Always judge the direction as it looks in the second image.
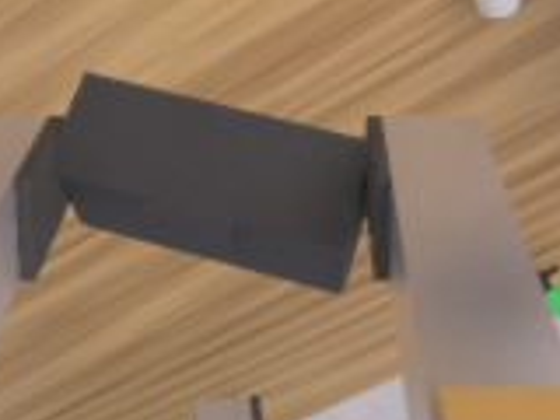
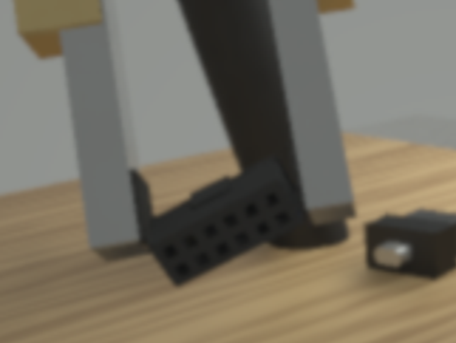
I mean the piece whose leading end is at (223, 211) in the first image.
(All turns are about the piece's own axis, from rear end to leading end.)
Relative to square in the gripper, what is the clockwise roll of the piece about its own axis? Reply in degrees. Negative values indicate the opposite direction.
-17
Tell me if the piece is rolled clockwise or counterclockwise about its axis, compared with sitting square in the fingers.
Counterclockwise
